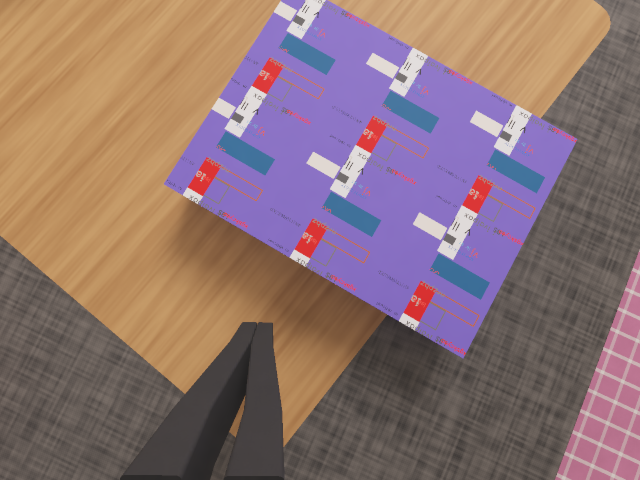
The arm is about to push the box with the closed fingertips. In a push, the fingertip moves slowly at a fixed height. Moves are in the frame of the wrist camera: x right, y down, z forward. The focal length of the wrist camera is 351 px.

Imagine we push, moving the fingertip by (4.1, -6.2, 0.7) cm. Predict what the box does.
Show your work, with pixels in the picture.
The push goes from (257, 341) to (338, 219).
In the picture, it goes mostly up.
The center of mass is at (368, 171).
The push's line passes through the center of mass.
Pushing up, through the center of mass, slides it with almost no turn.
Answer: It slides along with almost no turn.

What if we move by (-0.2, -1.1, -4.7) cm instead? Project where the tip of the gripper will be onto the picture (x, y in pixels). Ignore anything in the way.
(228, 348)

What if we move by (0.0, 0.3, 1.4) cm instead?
(262, 338)

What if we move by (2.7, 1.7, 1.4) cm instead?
(312, 364)

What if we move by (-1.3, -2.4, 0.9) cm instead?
(237, 291)
